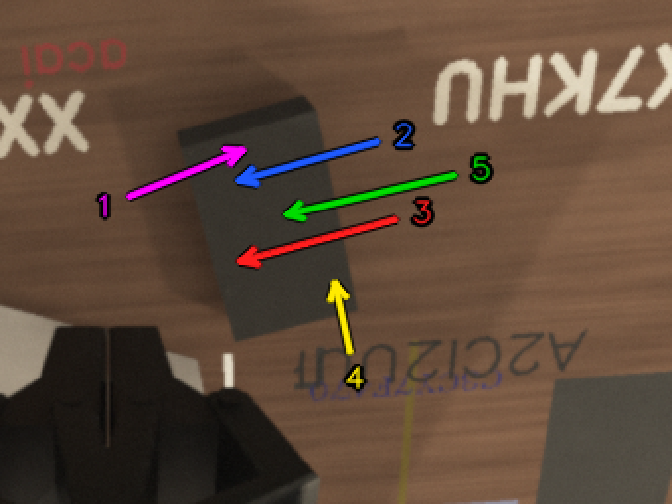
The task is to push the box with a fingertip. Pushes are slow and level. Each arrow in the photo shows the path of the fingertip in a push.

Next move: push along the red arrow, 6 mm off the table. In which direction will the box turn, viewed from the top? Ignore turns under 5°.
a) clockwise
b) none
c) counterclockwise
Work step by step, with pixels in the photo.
The push goes from (395, 219) to (240, 261).
In the photo, it goes mostly left.
The center of mass is at (268, 222). Projected to the push's height, it's at (266, 217).
The push's line passes below the center of mass.
Pushing left, below the center of mass, turns it clockwise.
Answer: a
